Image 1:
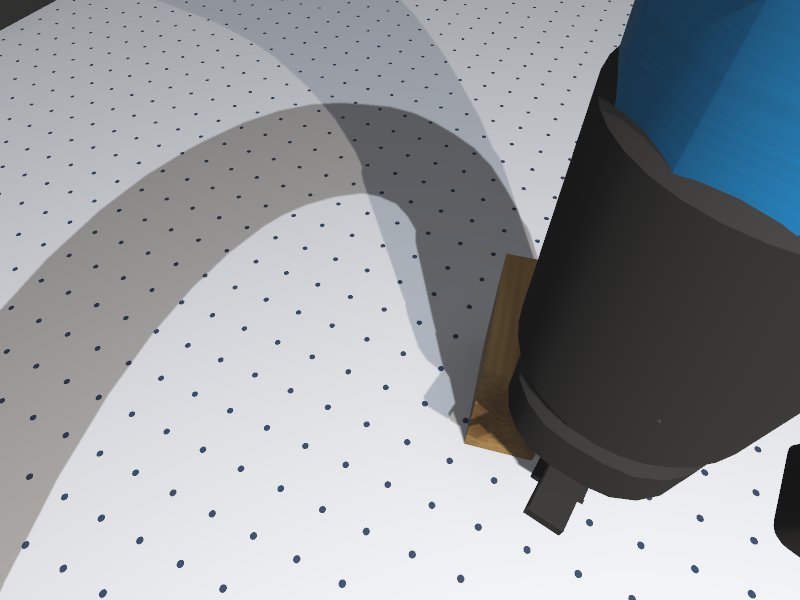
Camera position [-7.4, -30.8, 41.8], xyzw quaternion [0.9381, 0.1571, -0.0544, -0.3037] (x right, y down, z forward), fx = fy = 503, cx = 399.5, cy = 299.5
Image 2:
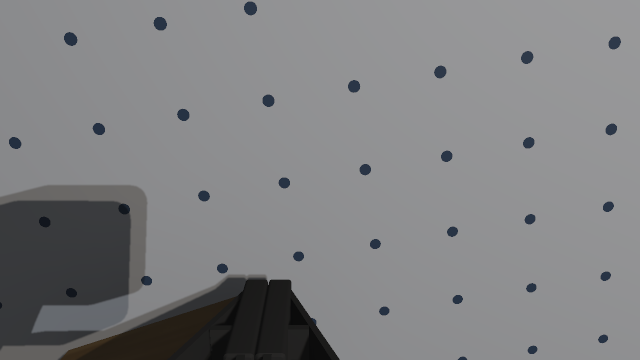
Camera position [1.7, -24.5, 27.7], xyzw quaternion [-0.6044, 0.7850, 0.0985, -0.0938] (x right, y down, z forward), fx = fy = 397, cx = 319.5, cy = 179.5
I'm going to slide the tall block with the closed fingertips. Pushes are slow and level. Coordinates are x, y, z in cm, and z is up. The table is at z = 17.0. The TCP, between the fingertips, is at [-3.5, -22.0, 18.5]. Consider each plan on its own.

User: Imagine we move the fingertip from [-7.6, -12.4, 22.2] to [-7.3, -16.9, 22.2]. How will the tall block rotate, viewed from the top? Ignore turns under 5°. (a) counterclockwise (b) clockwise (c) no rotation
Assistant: a

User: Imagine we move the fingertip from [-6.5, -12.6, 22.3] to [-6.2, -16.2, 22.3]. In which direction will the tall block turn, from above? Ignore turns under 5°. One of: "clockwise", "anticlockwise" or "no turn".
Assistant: no turn

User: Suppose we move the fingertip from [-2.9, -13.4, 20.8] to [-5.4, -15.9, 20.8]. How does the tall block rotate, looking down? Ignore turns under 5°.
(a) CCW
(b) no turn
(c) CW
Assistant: a

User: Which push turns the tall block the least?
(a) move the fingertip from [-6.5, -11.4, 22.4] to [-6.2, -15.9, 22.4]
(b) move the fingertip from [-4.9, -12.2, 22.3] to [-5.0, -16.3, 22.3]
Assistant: (a)
